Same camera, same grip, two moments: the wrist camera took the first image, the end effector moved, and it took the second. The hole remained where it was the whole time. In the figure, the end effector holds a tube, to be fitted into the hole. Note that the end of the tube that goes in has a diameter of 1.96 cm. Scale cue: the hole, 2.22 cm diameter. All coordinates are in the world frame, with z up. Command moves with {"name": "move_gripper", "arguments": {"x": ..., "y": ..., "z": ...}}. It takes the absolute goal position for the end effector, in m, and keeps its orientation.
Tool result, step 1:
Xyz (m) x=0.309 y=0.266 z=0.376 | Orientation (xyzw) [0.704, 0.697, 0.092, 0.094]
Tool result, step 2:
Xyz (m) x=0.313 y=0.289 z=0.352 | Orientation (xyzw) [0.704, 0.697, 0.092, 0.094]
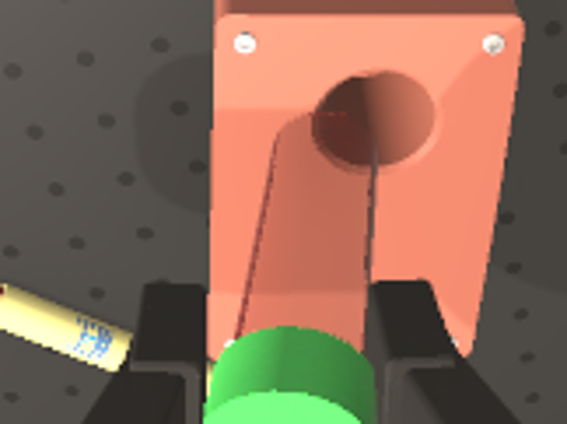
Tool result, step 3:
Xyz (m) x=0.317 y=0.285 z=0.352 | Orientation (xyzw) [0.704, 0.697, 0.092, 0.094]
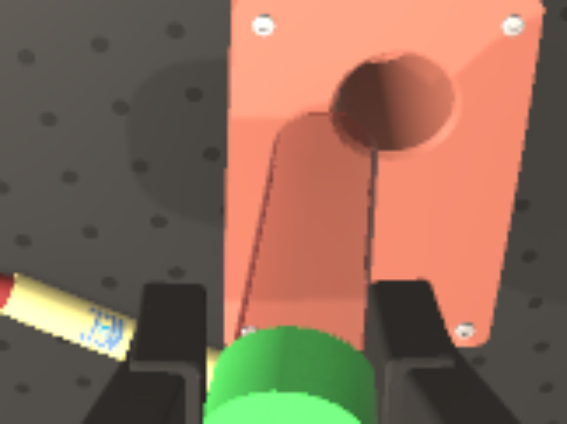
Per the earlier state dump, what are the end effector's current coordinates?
x=0.317 y=0.285 z=0.352
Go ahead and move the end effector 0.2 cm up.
{"name": "move_gripper", "arguments": {"x": 0.317, "y": 0.285, "z": 0.354}}
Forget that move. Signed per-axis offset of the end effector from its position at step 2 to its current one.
x=0.004 y=-0.004 z=0.000
